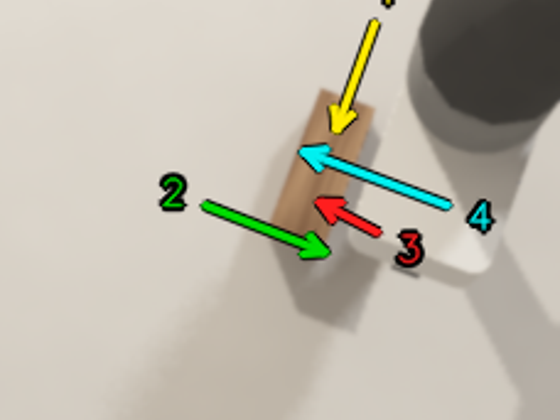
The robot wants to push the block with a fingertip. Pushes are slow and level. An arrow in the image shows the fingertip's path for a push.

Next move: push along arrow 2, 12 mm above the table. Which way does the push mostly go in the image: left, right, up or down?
right

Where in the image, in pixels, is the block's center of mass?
(321, 172)

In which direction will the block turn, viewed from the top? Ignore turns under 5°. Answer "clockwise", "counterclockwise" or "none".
counterclockwise
